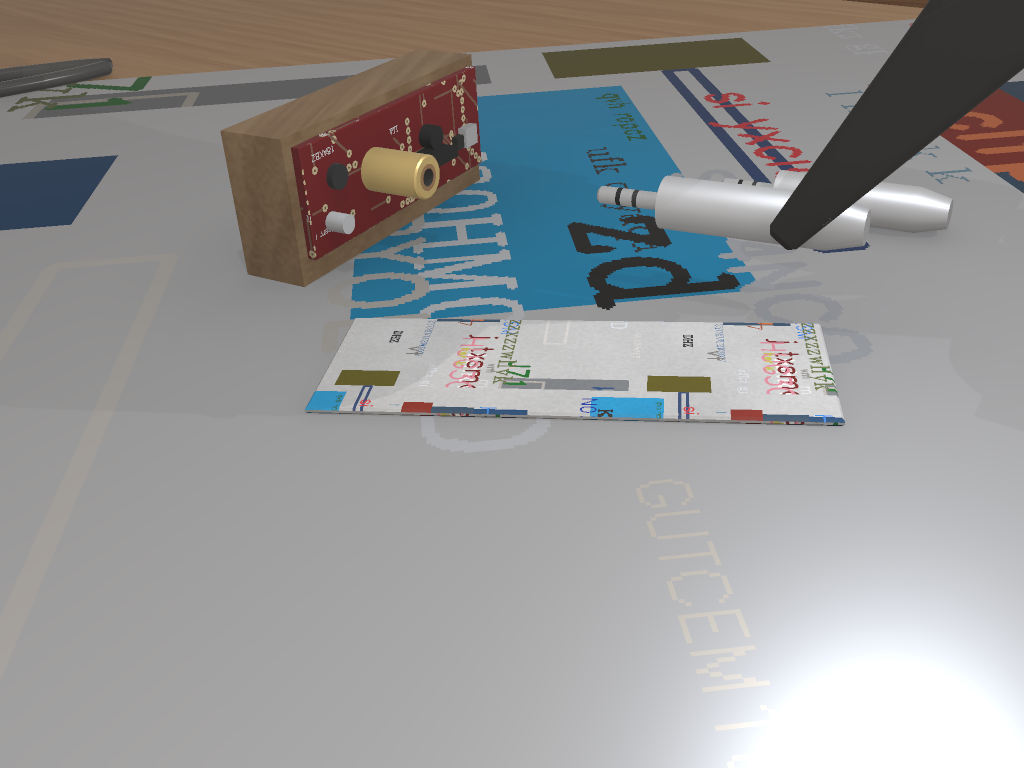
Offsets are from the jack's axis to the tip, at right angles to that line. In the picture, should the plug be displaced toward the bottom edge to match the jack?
Yes
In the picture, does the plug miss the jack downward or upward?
It misses upward in the picture.
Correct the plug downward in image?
Yes
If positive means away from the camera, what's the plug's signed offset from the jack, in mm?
-1.0 mm
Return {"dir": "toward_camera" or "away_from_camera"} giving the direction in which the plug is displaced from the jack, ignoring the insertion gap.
{"dir": "toward_camera"}
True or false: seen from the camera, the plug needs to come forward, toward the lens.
False
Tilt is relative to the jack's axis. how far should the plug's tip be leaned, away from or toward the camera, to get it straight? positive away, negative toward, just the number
+3.4°
